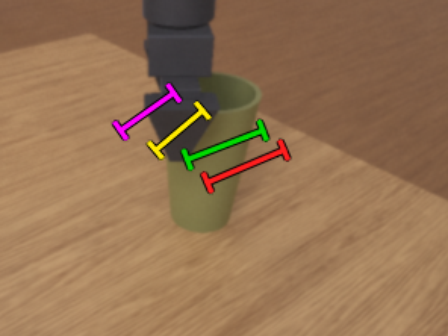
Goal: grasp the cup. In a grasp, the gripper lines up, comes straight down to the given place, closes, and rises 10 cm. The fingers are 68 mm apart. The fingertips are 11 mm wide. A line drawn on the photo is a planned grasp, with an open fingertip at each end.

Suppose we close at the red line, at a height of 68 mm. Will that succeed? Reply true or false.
false
